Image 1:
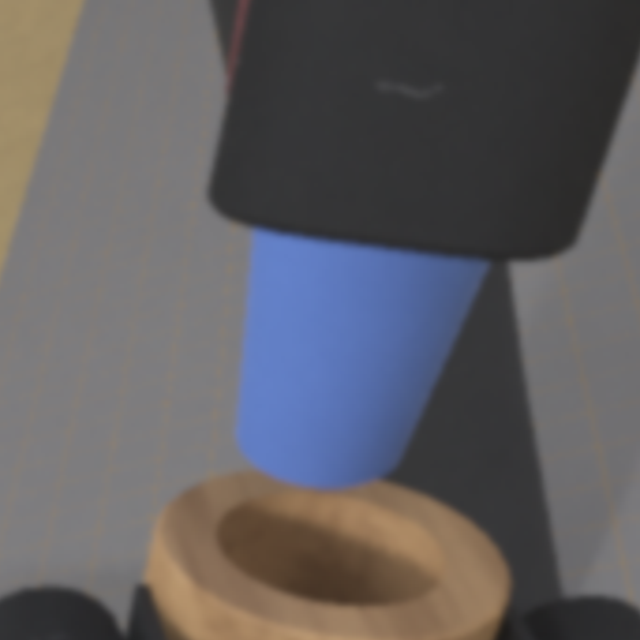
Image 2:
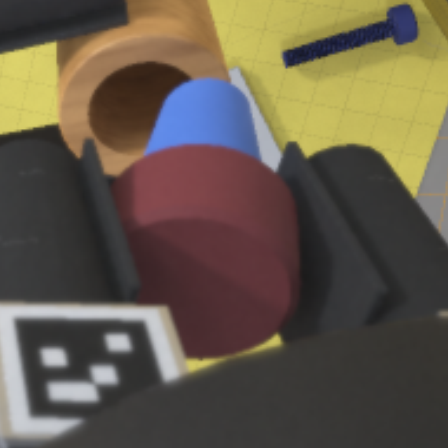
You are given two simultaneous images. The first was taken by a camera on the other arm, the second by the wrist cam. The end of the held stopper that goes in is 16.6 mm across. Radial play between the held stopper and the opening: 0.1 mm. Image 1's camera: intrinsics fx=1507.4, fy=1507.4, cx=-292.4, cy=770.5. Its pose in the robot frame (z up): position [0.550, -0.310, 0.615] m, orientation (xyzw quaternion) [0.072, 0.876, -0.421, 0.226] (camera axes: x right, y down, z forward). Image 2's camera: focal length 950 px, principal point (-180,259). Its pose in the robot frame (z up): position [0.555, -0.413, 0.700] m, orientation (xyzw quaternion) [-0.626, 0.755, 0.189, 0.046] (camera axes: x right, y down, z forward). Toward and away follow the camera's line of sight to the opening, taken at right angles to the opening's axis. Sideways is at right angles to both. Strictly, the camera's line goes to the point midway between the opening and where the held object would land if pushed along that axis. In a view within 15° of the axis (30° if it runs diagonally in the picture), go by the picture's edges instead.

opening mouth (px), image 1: (329,546)
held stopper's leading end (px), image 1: (318,439)
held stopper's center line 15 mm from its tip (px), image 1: (363,266)
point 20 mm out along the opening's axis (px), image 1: (402,293)
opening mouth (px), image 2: (143,110)
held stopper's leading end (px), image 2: (205,116)
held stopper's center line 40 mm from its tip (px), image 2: (190,282)
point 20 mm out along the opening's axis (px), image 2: (154,184)
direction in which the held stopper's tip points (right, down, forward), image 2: [0.34, -0.60, 0.72]
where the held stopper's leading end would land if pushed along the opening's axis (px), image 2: (201,100)
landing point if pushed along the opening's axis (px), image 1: (304,492)
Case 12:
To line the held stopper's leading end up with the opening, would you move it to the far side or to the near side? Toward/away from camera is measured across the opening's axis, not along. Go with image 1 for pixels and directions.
near side
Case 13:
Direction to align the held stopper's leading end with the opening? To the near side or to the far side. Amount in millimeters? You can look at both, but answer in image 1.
near side, 7.9 mm
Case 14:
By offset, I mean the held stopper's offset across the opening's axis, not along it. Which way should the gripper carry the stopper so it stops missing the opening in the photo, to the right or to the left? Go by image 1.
It should carry it to the right.
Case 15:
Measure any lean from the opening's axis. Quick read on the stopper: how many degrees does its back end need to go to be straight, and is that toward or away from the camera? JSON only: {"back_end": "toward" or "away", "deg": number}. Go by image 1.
{"back_end": "away", "deg": 9}
